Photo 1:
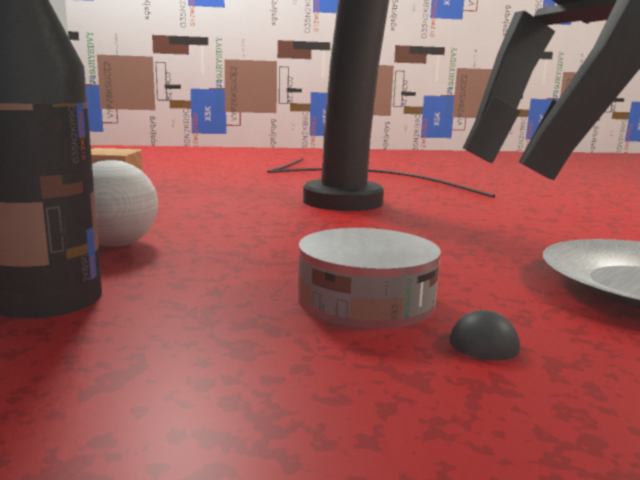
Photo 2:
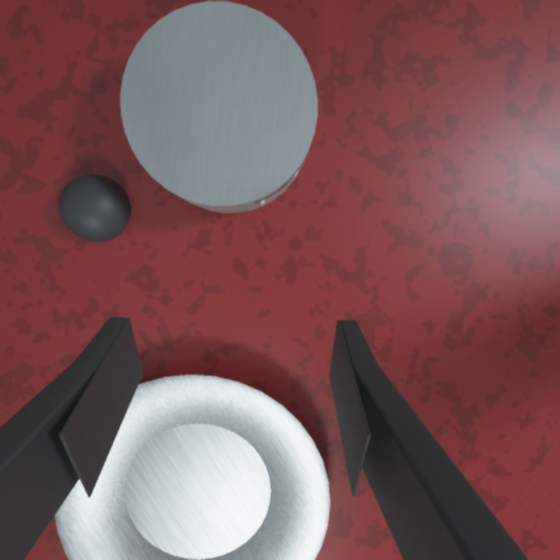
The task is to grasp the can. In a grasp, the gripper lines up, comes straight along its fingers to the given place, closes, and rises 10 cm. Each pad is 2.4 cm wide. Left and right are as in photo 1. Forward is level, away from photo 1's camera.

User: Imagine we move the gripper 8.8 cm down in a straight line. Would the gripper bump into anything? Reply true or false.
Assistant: true
